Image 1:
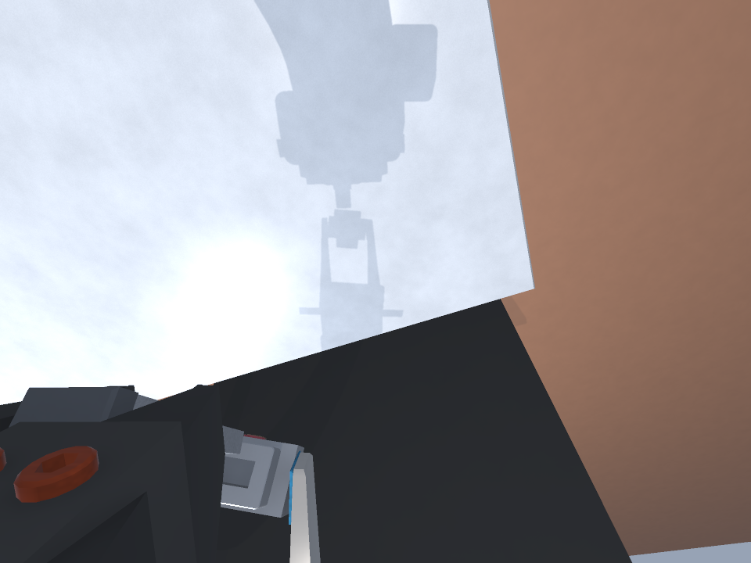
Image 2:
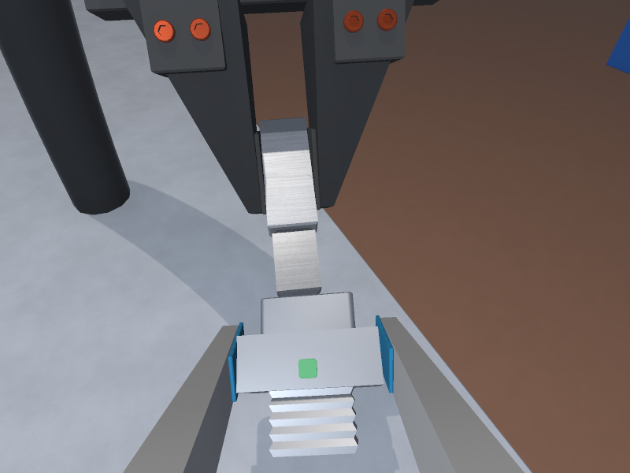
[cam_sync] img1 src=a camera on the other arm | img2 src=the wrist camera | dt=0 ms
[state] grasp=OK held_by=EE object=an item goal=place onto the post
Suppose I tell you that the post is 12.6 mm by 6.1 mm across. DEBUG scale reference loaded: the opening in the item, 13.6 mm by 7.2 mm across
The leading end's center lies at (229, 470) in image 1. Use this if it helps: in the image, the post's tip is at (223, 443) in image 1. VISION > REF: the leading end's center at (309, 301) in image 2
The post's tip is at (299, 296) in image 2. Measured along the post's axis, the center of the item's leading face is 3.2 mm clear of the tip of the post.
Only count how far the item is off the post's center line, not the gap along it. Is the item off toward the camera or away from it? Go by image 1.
toward
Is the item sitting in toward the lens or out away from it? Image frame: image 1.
in
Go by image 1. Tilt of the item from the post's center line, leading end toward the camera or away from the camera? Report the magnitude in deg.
toward, 3 deg
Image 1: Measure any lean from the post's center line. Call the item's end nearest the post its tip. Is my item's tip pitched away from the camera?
No.
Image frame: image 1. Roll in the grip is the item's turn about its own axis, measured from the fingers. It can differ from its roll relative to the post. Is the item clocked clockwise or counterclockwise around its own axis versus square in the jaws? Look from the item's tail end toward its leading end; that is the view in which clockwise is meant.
counterclockwise
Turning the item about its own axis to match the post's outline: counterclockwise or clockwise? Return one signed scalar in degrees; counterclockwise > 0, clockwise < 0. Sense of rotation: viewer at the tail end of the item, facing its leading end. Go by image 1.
-8
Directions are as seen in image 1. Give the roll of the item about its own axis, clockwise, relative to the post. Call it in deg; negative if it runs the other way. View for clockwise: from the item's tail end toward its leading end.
-8
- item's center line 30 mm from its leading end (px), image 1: (258, 471)
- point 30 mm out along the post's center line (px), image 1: (258, 448)
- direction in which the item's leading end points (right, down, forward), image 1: [0.02, -0.50, -0.86]
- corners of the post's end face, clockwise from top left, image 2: (282, 297), (316, 293), (316, 296), (283, 299)
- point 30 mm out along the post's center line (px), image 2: (311, 410)
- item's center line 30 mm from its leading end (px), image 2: (315, 425)
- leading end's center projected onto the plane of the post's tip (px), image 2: (308, 289)
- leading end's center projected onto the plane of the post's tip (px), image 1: (225, 470)
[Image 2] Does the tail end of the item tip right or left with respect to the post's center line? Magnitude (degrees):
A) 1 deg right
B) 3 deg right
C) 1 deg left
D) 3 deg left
D
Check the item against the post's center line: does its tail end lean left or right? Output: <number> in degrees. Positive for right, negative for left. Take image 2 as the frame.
-3
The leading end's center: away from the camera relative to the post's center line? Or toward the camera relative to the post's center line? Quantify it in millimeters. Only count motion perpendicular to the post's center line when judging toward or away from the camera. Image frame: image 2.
toward, 7.3 mm
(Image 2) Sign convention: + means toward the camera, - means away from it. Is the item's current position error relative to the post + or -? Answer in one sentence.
The error is +.
